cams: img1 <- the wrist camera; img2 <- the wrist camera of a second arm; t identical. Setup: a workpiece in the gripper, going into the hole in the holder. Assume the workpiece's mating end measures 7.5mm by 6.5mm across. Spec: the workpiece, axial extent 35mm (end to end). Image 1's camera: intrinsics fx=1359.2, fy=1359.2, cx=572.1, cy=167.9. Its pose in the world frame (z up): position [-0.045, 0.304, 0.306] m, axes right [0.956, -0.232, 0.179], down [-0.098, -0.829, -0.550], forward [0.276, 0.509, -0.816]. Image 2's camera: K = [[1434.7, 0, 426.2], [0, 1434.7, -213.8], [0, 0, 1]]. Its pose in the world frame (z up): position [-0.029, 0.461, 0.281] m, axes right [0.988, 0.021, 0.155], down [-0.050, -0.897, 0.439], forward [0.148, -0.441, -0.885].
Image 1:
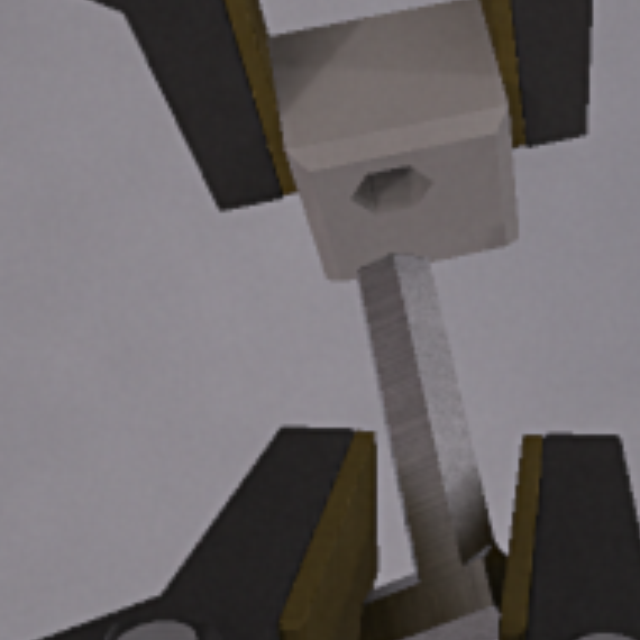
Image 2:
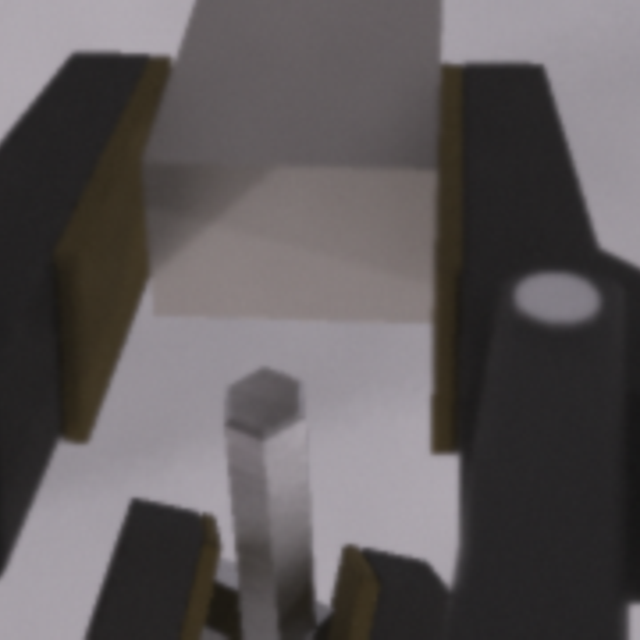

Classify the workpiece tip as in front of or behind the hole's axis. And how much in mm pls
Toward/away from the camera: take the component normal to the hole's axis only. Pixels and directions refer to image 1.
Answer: in front, 3 mm
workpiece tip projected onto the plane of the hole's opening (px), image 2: (259, 295)
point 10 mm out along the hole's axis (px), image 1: (409, 276)
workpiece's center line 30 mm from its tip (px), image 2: (281, 630)
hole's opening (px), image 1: (392, 190)
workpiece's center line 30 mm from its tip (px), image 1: (462, 592)
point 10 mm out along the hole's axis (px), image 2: (285, 360)
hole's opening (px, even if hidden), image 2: (282, 266)
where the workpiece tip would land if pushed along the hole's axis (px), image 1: (373, 174)
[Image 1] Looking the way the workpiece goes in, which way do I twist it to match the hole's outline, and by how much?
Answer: Clockwise, 23°
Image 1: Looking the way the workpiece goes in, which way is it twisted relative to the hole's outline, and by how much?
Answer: Counterclockwise, 23°
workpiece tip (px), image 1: (392, 270)
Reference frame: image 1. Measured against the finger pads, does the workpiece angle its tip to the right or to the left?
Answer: left
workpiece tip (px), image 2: (264, 398)
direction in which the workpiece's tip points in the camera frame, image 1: [-0.25, -0.83, 0.50]
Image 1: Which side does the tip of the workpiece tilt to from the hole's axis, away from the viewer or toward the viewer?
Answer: toward
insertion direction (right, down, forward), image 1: [-0.24, -0.80, 0.55]
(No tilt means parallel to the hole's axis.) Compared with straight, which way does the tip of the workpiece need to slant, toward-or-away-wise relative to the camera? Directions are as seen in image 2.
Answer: Away from the camera
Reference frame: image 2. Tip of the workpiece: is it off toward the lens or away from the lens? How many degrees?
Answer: Toward the lens, 3°
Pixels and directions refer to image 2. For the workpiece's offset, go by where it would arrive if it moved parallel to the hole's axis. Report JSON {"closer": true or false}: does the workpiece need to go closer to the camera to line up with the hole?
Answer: {"closer": false}
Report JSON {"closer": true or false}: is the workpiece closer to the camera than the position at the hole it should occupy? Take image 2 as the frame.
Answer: {"closer": true}
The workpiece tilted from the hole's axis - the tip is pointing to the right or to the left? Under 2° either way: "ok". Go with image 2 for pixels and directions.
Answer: ok
